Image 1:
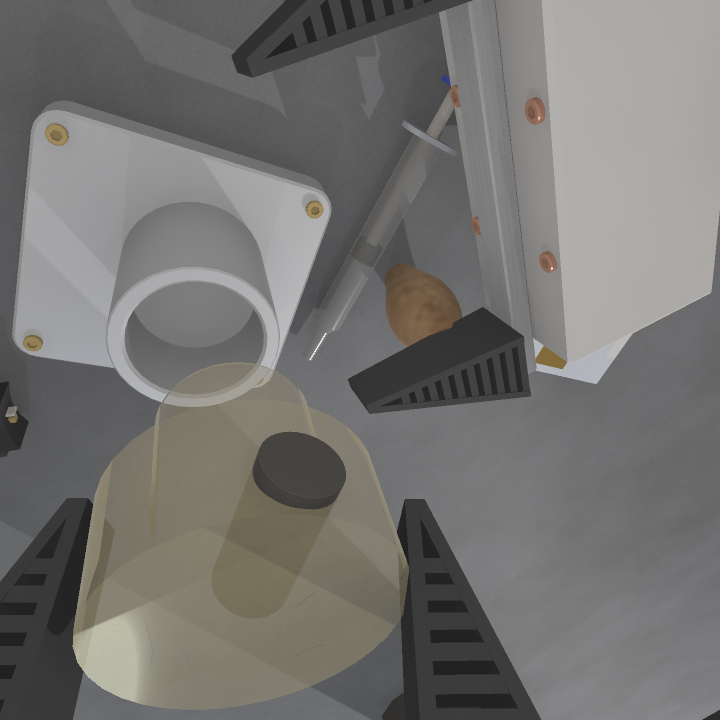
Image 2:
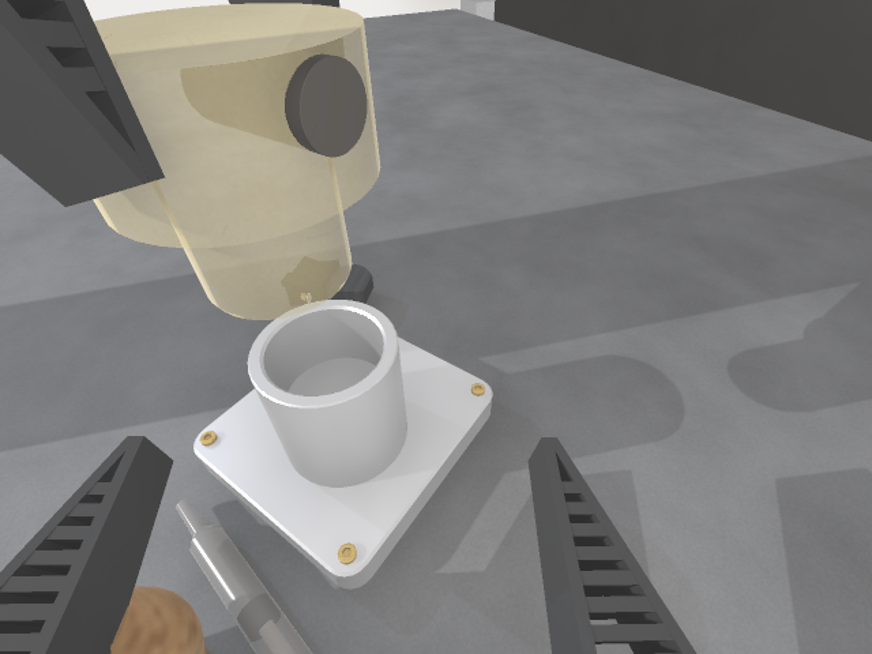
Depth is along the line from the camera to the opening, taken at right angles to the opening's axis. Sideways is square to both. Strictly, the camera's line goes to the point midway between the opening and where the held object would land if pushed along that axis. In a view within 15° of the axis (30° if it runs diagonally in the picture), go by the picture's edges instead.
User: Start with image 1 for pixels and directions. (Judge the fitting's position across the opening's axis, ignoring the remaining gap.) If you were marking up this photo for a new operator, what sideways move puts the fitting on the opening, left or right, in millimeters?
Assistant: Left, 7 mm
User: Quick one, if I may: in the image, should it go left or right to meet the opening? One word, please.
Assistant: left
